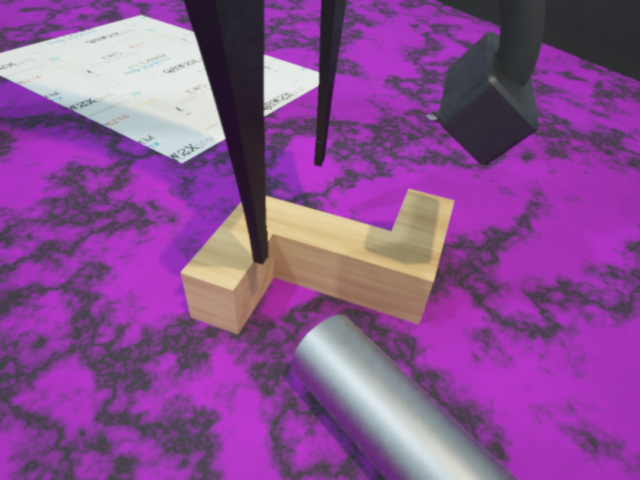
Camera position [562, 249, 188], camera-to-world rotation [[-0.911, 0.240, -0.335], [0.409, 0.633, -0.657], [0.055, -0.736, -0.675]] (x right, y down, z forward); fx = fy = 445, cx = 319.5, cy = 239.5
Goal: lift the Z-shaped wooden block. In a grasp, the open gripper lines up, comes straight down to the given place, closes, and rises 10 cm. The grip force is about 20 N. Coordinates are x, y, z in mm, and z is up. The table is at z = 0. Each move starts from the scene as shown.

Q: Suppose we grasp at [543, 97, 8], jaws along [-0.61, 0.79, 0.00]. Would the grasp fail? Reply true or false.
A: false

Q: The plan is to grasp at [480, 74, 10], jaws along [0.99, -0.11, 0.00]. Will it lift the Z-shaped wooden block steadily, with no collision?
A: No

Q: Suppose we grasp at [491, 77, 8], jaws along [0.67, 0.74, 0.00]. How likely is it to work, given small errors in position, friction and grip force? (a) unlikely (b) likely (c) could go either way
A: b
